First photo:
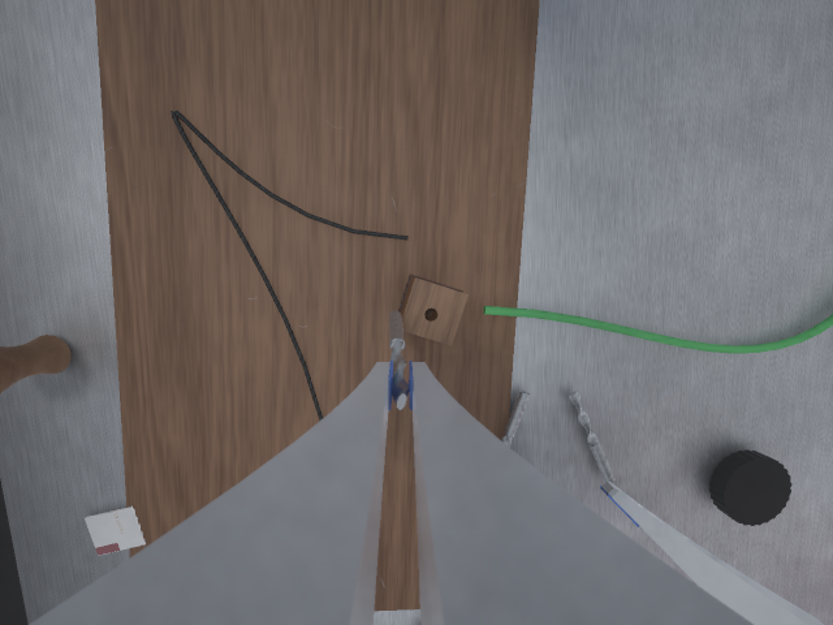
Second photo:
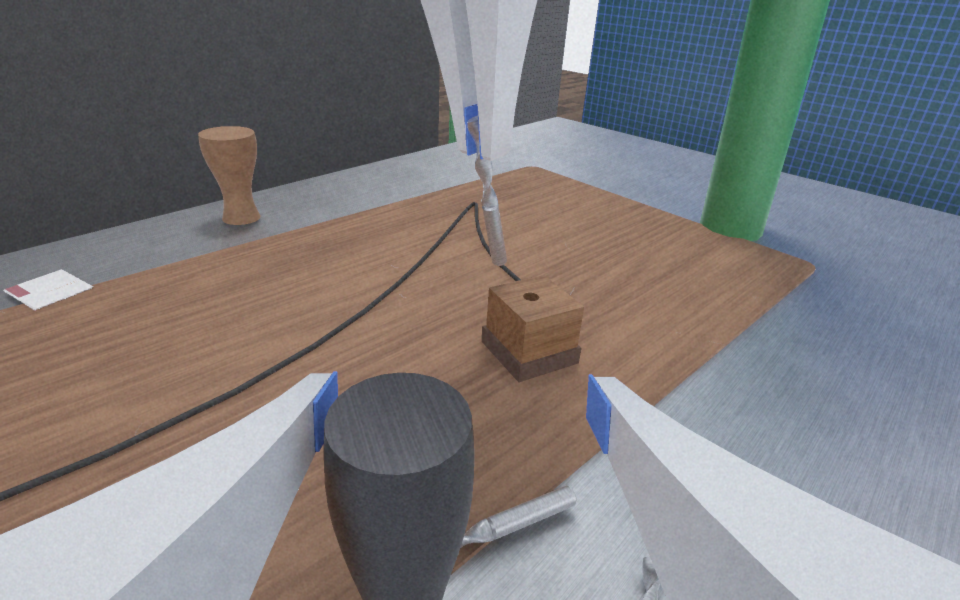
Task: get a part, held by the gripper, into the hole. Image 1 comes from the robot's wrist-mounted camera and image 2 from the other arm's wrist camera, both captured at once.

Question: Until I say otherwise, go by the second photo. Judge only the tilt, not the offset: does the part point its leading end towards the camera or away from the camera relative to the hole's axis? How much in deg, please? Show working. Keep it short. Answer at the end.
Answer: If it were straight, the part would be seen about 63° from end-on
It's seen about 50° from end-on
Its back end leans 63 - 50 = 13° towards the camera, so its leading end points away from the camera
Answer: 13 degrees away
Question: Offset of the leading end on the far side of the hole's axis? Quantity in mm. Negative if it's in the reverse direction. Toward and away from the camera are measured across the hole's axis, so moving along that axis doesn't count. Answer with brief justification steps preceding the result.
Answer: Leading end at (499, 261), hole at (531, 296)
Gap along the axis ≈ 9.7 mm
Pushed straight in, it lands at (498, 279)
Its miss has a component of 14.0 px away from the camera
Scale that way ≈ 1.03 px/mm
Offset = 14.0 / 1.03 = 13.6 mm
Answer: 13.6
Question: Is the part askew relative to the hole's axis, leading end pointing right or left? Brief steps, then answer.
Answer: Leading end at (499, 261)
50 mm back along its center line: (484, 172)
If it were straight, that would be at (507, 159)
The difference has a component of 20.9 px left
At about 2.33 px/mm, that's 20.9 / 2.33 = 9.0 mm
Its back end leans asin(9.0 / 50) = 10° that way, so its leading end points right
Answer: right
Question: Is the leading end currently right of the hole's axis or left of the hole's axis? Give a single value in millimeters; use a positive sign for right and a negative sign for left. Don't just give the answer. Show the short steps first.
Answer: Leading end at (499, 261), hole at (531, 296)
Gap along the axis ≈ 9.7 mm
Pushed straight in, it lands at (498, 279)
Its miss has a component of 34.3 px left
Scale that way ≈ 2.09 px/mm
Offset = 34.3 / 2.09 = 16.4 mm
Answer: -16.4
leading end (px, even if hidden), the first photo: (395, 316)
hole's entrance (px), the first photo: (431, 314)
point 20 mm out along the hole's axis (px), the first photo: (436, 319)
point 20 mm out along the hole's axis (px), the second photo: (535, 258)
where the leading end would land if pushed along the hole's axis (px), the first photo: (394, 314)
